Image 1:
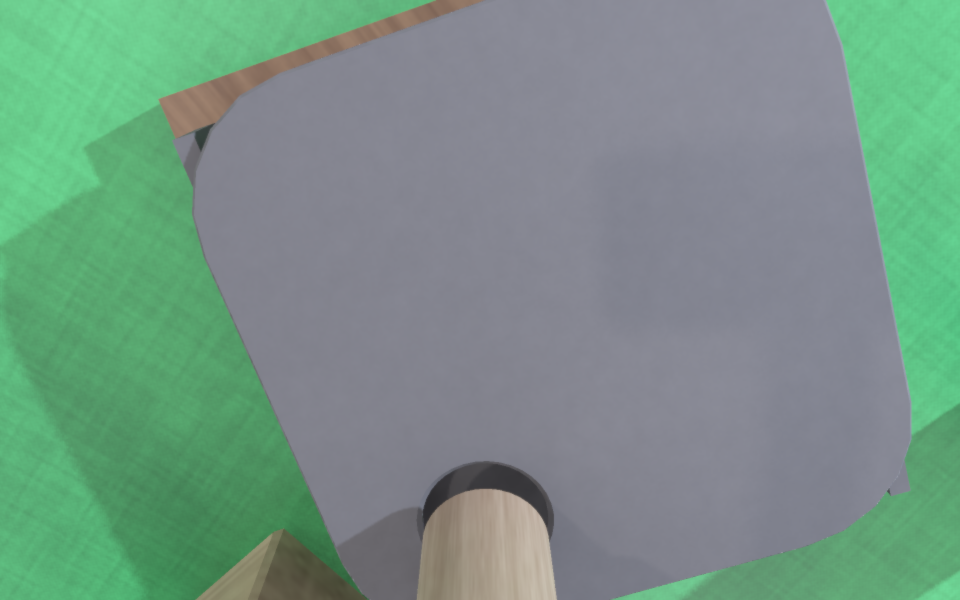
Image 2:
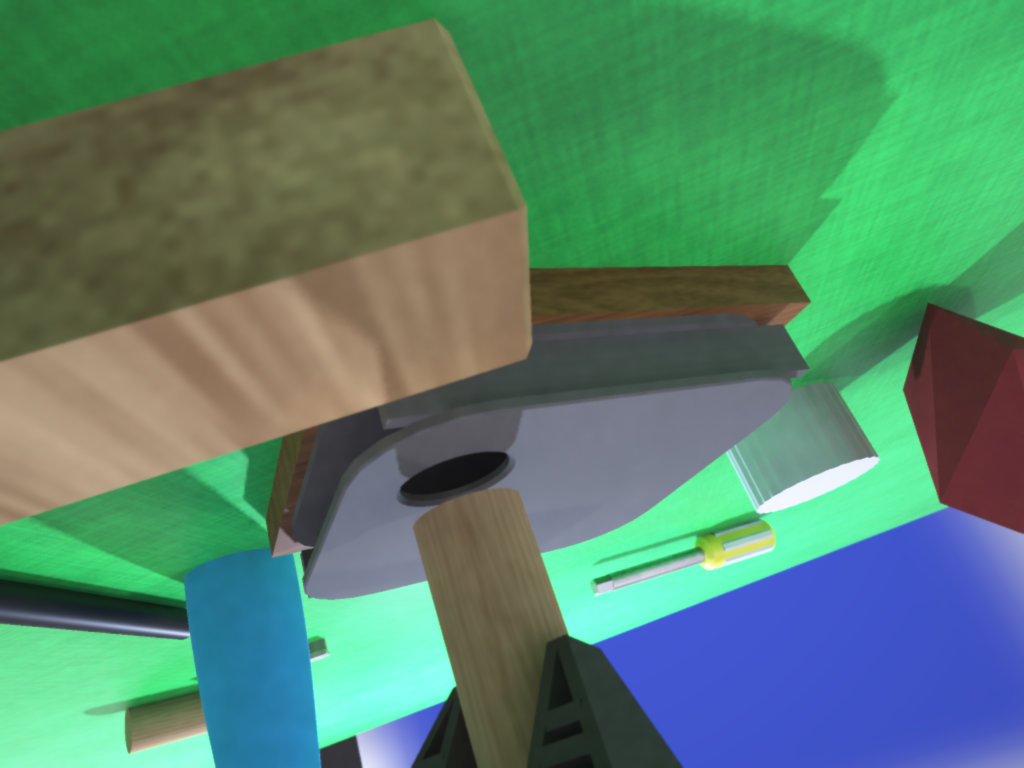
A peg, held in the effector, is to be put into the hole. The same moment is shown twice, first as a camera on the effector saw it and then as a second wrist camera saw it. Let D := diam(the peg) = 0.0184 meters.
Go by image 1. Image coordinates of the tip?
(485,544)
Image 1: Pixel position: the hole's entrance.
(485,522)
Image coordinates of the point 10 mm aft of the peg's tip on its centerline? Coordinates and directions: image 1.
(486,587)
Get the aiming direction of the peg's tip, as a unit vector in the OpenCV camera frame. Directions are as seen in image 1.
[0.00, -0.32, 0.95]
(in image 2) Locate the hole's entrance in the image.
(457,480)
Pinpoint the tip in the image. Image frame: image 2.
(467,512)
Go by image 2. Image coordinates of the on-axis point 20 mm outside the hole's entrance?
(493,596)
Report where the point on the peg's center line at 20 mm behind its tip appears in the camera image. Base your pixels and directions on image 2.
(505,634)
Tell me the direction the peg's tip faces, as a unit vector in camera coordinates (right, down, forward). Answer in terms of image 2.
[-0.32, -0.84, 0.43]
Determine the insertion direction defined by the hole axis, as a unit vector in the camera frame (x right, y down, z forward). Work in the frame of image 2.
[-0.32, -0.84, 0.43]
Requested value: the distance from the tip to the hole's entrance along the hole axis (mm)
5.8
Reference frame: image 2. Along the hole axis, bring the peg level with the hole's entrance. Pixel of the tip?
(457,480)
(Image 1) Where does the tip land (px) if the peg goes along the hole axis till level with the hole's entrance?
(485,521)
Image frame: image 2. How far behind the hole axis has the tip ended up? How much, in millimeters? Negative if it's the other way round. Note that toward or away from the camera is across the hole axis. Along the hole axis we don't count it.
0.0
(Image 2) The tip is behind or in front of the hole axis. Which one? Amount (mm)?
0.0 mm
